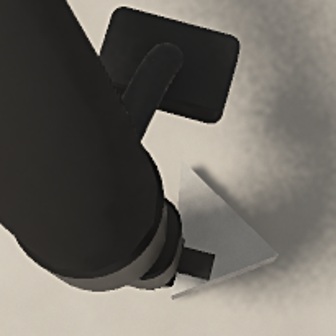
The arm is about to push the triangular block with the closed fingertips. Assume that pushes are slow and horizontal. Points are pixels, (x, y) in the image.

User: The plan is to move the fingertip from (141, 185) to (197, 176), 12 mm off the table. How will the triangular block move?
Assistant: It slides, and turns clockwise by about 35° (seen from above).
